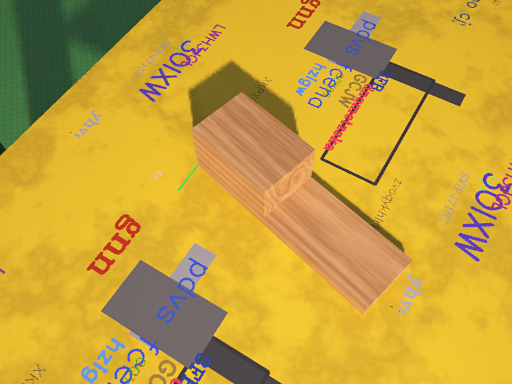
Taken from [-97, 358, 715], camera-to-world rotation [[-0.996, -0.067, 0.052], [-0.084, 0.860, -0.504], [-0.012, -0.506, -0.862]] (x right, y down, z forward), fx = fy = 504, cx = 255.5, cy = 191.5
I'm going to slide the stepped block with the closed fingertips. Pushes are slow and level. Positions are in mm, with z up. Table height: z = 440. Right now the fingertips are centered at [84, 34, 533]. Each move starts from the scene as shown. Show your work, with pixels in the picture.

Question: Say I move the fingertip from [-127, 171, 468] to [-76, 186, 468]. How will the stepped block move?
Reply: Center of mass: [271, 177]
Path: [335, 135] to [249, 150]
Looking along the push, its line passes 14 mm right of the center of mass.
Pushing on the right turns it counterclockwise.
Answer: It slides, and turns counterclockwise by about 15° (seen from above).

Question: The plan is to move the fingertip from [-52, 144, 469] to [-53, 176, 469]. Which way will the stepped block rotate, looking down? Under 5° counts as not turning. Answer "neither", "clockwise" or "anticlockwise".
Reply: Center of mass: [271, 177]
Path: [218, 93] to [213, 133]
Looking along the push, its line passes 36 mm right of the center of mass.
Pushing on the right turns it counterclockwise.
Answer: anticlockwise

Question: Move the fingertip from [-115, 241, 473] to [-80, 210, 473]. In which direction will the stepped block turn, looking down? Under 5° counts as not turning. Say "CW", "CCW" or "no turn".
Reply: Center of mass: [271, 177]
Path: [314, 235] to [253, 182]
Looking along the push, its line passes 17 mm left of the center of mass.
Pushing on the left turns it clockwise.
Answer: CW
